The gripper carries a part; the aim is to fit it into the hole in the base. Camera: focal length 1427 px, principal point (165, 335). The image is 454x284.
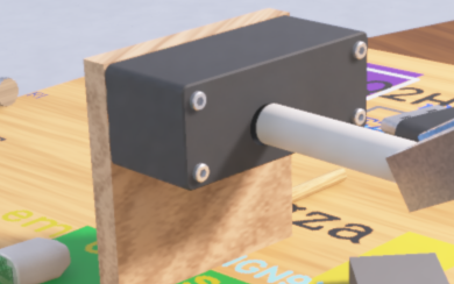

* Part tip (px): (271, 124)
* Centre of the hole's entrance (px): (265, 124)
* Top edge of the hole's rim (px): (271, 104)
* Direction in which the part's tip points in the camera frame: [-0.66, -0.31, 0.69]
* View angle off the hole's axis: 47°
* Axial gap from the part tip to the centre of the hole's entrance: 2.2 mm
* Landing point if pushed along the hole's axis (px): (266, 122)
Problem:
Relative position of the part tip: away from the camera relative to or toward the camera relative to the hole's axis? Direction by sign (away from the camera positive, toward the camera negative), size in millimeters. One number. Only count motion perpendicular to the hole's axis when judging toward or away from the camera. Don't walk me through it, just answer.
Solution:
0.1
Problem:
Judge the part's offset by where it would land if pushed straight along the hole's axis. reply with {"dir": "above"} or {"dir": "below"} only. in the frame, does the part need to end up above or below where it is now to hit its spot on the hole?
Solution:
{"dir": "below"}
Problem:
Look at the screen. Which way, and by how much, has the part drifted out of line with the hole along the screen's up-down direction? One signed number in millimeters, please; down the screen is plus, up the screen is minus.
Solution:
-0.7 mm
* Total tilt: 0°
